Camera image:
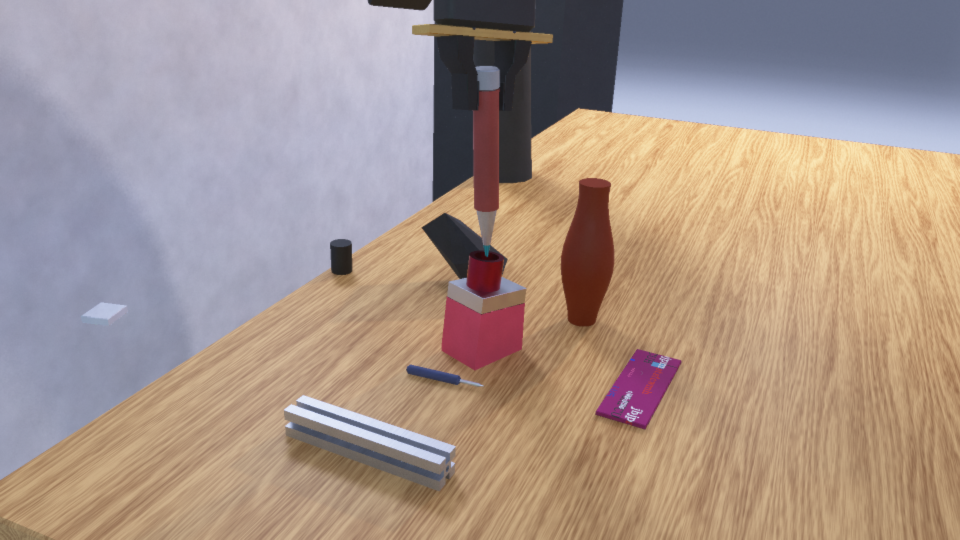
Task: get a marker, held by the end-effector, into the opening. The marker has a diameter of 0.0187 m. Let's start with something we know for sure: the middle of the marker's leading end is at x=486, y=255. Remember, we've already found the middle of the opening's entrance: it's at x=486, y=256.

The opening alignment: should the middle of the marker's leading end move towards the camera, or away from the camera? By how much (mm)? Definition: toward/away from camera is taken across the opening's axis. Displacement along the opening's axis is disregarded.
Hard to tell from this view: somewhere between 2.0 mm towards and 9.0 mm away. A closer look or another angle would help.

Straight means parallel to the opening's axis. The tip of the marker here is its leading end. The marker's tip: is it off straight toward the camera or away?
Away, by 5.7°.

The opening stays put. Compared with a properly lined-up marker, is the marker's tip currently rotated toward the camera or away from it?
The tip is rotated 5.7° away from the camera.

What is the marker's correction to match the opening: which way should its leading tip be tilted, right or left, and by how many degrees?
Left, 6.7 degrees
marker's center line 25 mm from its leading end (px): x=486, y=225
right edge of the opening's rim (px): x=499, y=257
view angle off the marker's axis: 66.0°
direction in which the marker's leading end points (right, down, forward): [0.01, 0.91, 0.42]
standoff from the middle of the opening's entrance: 0.3 mm
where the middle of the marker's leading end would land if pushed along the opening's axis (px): x=486, y=256
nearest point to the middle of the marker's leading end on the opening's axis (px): x=486, y=255
